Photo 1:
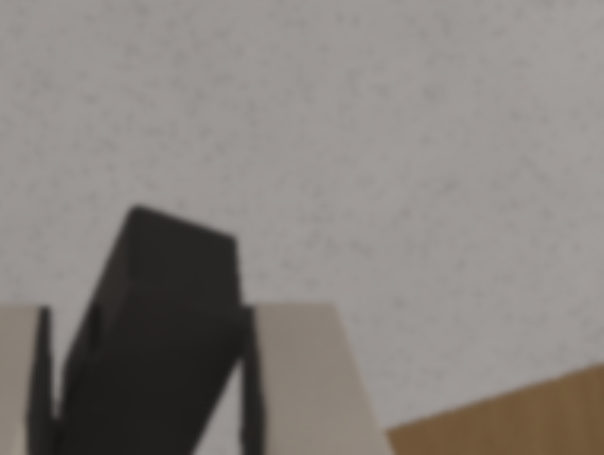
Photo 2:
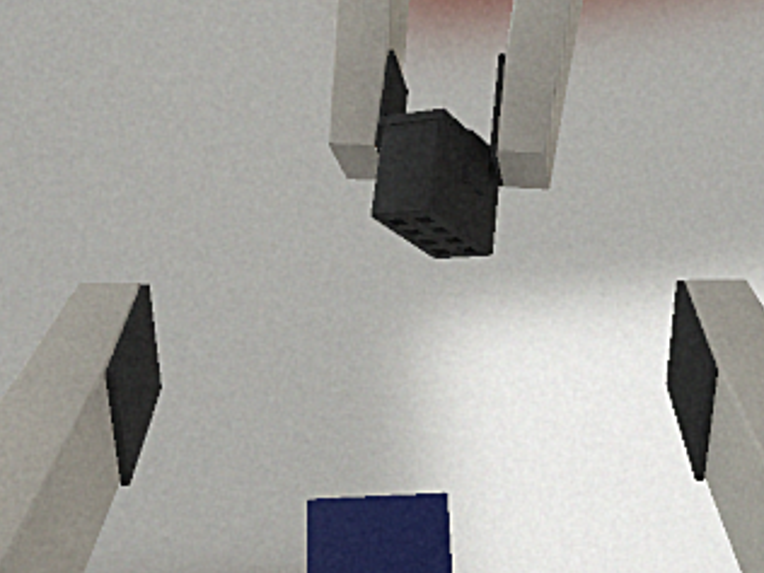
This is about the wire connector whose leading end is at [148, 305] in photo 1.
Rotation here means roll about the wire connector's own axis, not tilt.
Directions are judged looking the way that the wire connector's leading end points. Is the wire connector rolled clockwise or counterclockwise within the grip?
clockwise
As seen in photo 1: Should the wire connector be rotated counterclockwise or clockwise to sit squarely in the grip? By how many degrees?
counterclockwise, 21°
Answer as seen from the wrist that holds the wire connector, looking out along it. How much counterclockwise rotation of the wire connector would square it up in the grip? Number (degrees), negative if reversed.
21
